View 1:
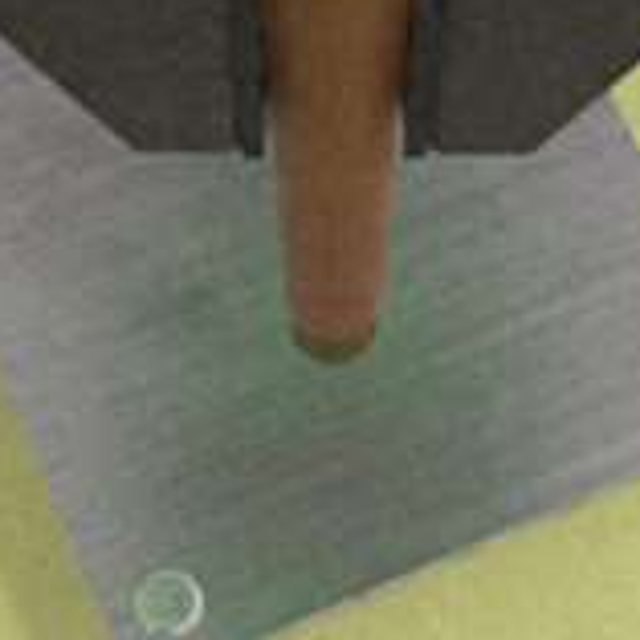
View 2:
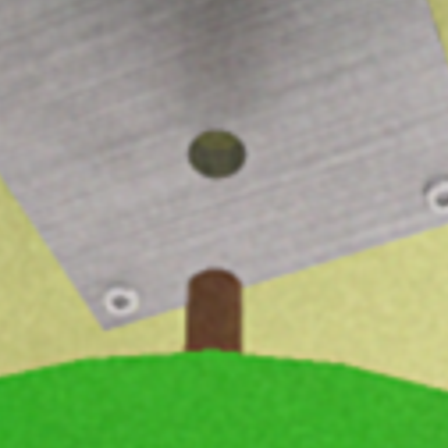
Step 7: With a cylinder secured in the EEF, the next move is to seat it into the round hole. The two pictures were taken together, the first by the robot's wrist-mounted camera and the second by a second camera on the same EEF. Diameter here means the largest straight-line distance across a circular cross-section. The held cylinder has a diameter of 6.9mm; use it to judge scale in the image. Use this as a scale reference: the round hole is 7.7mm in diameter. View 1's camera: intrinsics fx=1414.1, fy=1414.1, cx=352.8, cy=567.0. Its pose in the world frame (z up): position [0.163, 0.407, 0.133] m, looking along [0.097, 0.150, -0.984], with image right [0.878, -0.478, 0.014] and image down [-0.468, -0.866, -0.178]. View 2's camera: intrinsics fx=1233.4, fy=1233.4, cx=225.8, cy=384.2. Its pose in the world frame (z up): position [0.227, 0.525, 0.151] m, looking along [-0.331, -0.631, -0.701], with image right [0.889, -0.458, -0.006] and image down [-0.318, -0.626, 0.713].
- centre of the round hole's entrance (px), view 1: (333, 322)
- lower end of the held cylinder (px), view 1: (334, 293)
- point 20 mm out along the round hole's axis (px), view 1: (333, 224)
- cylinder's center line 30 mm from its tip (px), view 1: (334, 69)
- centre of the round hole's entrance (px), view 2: (216, 154)
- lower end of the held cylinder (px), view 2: (214, 290)
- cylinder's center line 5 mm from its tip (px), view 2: (214, 317)
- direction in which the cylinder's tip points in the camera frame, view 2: [0.01, -0.71, 0.70]
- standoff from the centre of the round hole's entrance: 20.4 mm
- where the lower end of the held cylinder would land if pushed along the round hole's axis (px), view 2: (216, 188)
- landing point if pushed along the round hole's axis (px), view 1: (333, 382)

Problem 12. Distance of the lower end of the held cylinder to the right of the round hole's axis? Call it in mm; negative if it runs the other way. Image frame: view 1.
0.1

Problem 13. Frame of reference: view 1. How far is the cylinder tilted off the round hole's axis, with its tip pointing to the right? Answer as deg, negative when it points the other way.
0

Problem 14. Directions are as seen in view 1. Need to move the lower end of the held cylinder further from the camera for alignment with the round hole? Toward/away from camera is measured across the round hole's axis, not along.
yes

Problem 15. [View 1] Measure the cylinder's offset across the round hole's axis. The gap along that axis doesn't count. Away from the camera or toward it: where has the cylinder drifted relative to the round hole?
Toward it
